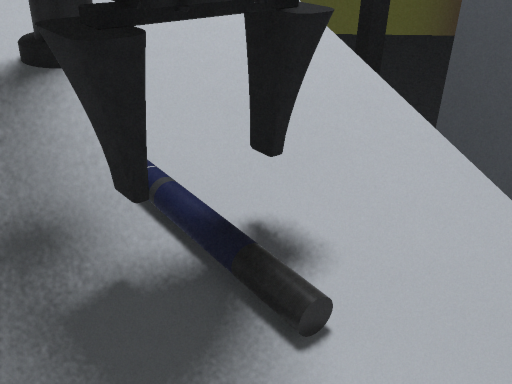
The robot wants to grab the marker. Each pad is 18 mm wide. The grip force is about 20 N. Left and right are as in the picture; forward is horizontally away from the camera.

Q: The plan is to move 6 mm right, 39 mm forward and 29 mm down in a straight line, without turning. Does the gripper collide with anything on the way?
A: Yes.
